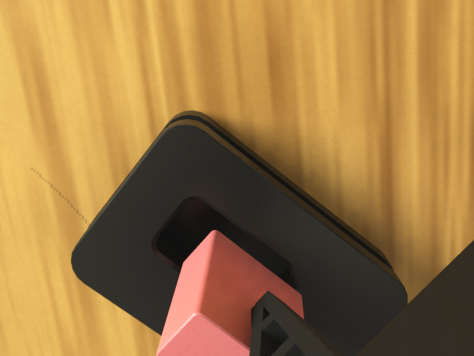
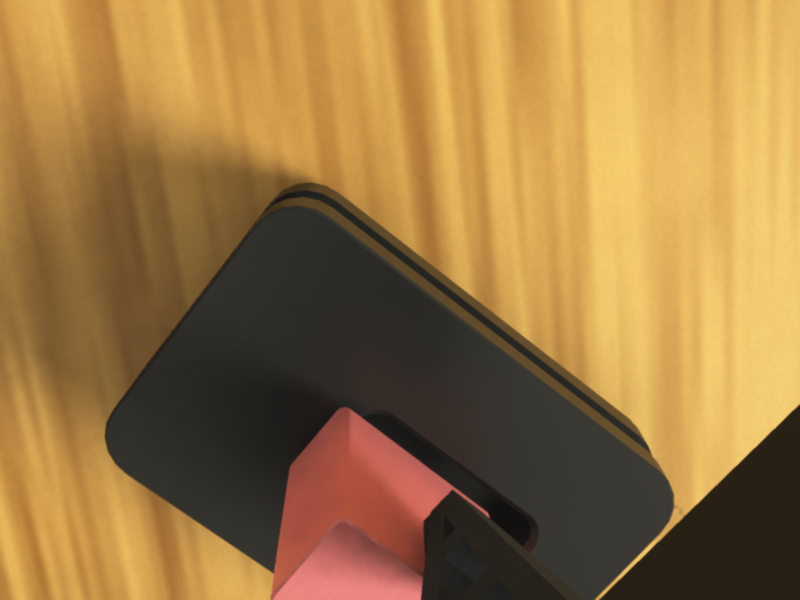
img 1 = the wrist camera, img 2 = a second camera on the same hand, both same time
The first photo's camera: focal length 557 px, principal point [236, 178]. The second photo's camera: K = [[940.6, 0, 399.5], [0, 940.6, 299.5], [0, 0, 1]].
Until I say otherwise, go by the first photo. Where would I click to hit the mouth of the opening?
[223, 260]
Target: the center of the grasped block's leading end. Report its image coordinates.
[242, 280]
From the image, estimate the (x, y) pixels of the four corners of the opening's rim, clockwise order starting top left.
[192, 195], [296, 272], [252, 320], [150, 247]
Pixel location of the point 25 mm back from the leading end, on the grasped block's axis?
[237, 340]
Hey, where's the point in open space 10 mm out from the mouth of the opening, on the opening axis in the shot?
[223, 277]
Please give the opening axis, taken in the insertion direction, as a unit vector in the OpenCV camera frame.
[0.00, -0.29, 0.96]
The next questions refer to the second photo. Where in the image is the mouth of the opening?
[421, 511]
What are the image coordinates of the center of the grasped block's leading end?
[390, 493]
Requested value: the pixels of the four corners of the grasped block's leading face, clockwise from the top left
[343, 402], [492, 515], [435, 578], [285, 470]
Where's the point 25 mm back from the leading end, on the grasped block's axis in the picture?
[398, 578]
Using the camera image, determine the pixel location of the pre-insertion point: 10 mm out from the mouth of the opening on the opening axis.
[422, 546]
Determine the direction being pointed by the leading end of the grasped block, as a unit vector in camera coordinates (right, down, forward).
[-0.05, -0.23, 0.97]
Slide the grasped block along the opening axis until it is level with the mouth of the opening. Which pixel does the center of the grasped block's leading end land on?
[390, 485]
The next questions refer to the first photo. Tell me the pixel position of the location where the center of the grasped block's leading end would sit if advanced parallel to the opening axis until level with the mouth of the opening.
[242, 276]
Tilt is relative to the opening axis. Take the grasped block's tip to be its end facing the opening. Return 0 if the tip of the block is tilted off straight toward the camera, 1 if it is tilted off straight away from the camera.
0
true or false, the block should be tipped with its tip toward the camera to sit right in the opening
false
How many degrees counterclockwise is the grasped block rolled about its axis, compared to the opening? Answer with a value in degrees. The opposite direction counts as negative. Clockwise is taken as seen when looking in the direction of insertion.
-1
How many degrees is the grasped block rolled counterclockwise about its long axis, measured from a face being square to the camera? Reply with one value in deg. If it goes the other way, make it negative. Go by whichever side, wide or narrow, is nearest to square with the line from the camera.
-35
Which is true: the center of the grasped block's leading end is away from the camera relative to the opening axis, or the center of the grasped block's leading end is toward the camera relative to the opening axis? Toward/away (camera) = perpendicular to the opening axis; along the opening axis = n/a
away
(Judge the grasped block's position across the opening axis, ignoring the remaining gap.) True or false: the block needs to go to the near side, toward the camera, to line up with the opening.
True
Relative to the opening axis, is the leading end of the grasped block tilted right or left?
right
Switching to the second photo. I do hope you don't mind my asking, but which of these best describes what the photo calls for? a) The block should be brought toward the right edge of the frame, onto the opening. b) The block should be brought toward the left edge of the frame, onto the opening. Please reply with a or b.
a
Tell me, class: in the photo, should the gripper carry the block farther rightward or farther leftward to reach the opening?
It should carry it farther rightward.
